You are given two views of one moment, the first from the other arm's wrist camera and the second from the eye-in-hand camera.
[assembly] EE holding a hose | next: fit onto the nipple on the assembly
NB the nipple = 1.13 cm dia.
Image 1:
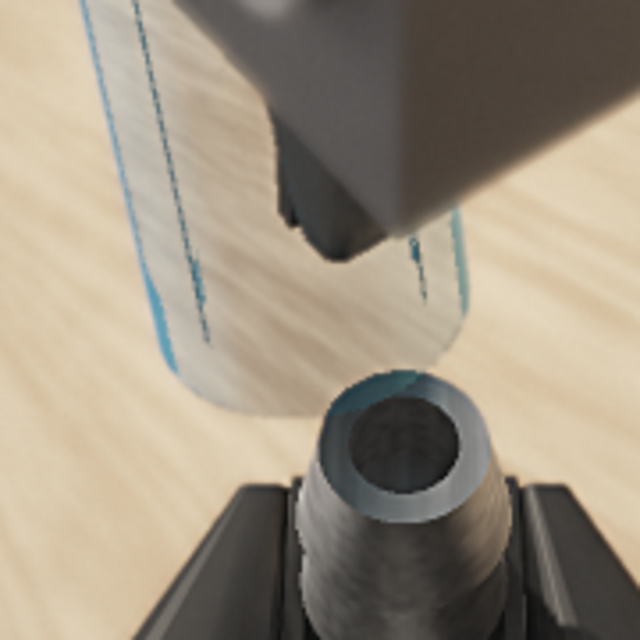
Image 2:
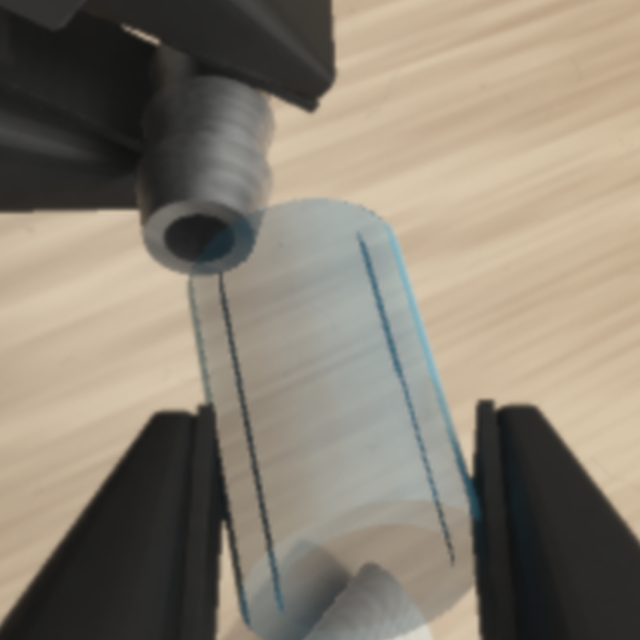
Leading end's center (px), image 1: (313, 303)
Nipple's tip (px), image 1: (404, 443)
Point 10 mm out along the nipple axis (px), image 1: (404, 320)
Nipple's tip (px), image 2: (199, 238)
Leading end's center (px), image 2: (294, 271)
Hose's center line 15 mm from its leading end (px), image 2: (333, 440)
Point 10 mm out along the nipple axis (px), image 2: (190, 344)
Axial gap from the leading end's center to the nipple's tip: 3.6 mm
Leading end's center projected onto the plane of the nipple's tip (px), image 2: (295, 235)
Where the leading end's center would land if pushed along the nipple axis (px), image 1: (315, 345)
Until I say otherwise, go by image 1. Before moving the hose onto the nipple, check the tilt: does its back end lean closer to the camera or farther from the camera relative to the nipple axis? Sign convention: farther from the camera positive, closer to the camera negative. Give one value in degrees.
+10
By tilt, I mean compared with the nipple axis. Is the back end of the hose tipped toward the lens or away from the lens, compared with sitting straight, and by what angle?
Away from the lens, 10°
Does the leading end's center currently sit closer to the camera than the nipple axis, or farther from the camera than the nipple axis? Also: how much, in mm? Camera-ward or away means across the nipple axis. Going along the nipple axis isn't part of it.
6.1 mm farther
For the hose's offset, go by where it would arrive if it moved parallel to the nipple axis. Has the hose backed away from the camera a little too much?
Yes
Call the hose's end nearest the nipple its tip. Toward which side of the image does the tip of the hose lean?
Right
